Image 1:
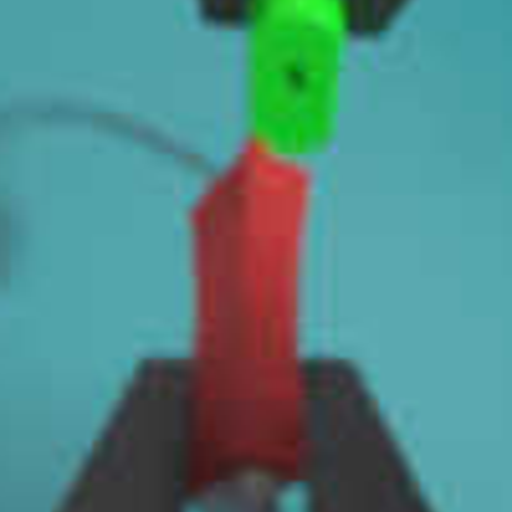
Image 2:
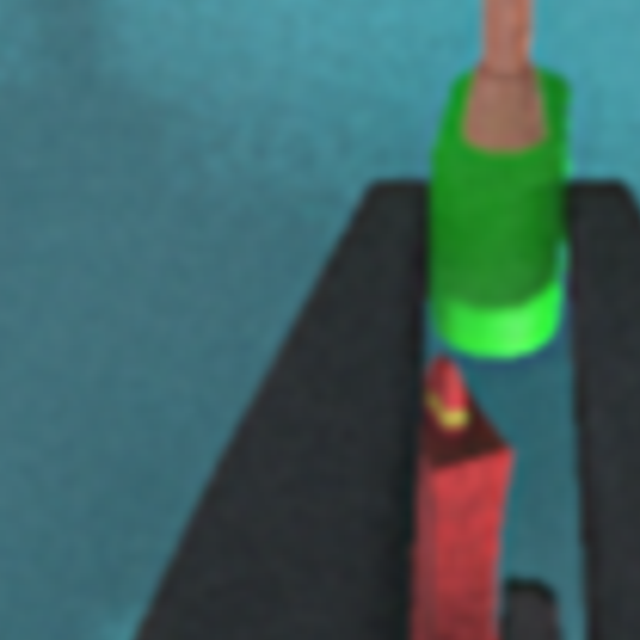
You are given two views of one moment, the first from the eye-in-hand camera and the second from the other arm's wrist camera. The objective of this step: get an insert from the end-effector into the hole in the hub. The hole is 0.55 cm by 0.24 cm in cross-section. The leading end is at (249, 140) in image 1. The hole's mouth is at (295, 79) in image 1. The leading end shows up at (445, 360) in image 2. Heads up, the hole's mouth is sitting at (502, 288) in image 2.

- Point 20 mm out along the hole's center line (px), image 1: (296, 214)
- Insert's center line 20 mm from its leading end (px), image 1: (245, 284)
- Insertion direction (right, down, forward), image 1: [0.01, -0.87, 0.48]
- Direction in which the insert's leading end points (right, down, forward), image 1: [0.02, -0.87, 0.48]
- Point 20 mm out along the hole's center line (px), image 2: (499, 458)
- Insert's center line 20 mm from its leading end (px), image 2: (445, 517)
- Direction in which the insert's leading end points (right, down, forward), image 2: [0.02, -0.87, -0.49]
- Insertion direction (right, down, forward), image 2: [0.01, -0.87, -0.49]
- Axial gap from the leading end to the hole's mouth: 9 mm
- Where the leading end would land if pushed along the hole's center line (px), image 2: (444, 280)
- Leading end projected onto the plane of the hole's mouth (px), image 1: (251, 82)
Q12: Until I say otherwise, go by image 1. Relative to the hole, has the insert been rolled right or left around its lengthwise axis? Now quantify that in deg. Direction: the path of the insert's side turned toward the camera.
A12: Unclear from this view: somewhere between 22° right and 65° right. I'd look again from closer, or from another side.
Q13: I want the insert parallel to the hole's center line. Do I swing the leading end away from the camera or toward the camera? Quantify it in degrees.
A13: 0°
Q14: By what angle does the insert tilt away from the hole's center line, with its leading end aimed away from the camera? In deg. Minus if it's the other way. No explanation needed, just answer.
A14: 0
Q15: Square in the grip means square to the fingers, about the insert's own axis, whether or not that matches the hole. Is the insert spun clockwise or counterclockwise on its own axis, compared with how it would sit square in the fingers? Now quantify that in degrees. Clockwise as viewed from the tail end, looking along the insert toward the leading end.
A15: Unclear from this view: probably between 52° clockwise and 10° clockwise. A closer look or another angle would help.
